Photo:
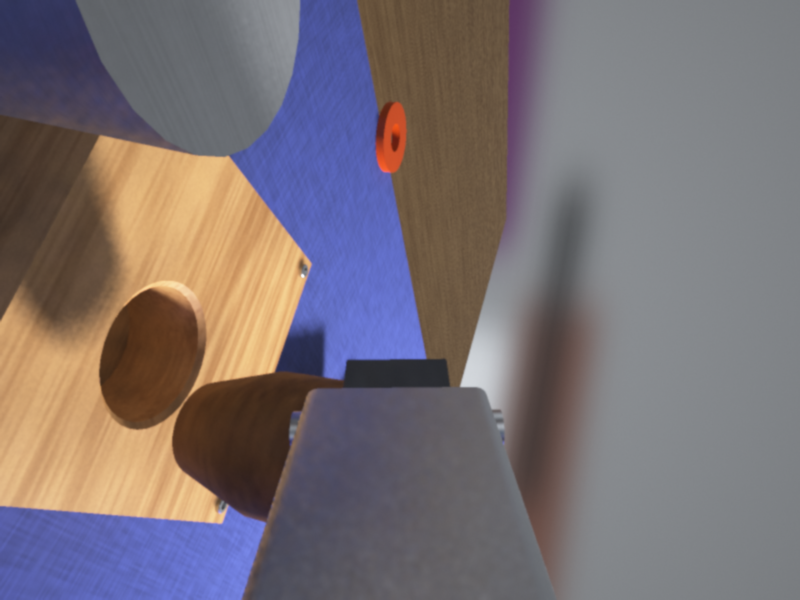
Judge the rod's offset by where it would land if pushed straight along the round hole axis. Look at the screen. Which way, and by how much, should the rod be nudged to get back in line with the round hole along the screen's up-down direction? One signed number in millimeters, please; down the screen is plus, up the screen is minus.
-13.8 mm
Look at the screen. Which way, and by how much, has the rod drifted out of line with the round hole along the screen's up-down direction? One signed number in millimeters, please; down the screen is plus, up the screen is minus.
+13.8 mm
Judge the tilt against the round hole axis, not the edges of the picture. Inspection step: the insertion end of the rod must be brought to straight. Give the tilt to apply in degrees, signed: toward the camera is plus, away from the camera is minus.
10°
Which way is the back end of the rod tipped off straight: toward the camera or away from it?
The back end is tipped toward the camera.
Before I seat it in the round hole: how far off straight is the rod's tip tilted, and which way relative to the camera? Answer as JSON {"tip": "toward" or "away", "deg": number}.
{"tip": "away", "deg": 10}
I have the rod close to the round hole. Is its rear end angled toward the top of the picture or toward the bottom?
Top
